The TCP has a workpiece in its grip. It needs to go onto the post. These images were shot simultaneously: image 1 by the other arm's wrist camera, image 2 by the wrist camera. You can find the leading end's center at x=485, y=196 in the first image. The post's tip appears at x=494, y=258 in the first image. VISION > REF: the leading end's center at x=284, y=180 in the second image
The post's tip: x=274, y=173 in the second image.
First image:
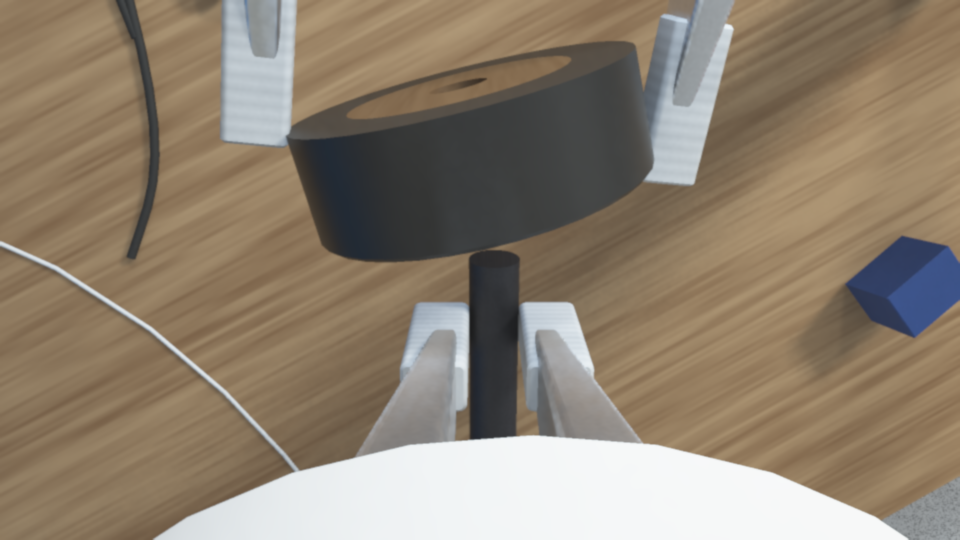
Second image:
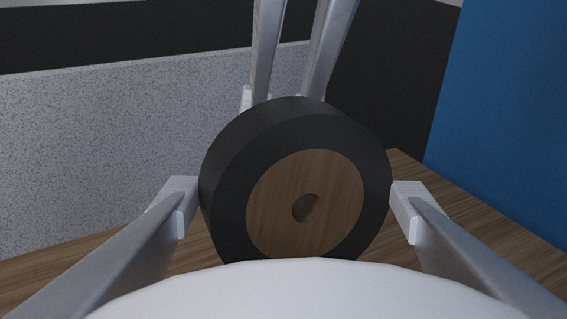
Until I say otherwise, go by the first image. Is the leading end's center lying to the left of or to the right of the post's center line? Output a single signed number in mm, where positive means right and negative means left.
-1.7
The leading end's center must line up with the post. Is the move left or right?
Right
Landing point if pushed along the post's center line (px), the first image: x=484, y=263
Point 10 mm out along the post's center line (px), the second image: x=277, y=184
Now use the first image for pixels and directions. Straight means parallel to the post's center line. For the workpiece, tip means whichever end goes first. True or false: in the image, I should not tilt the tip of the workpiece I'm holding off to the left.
False
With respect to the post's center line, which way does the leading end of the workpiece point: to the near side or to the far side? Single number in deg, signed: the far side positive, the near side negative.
-1
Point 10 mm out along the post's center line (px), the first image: x=494, y=205
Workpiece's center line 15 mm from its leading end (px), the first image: x=463, y=109
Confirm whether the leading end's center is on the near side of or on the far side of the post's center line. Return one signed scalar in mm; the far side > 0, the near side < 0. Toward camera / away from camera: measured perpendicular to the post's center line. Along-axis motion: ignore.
-2.7
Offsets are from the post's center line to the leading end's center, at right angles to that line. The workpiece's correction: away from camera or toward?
Away from the camera.
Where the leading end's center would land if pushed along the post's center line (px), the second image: x=280, y=167
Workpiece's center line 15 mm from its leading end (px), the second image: x=302, y=202
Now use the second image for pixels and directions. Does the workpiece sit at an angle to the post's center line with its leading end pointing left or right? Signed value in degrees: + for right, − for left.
-12
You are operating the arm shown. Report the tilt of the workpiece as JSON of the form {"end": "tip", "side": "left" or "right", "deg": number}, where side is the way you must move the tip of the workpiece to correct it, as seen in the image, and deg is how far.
{"end": "tip", "side": "right", "deg": 12}
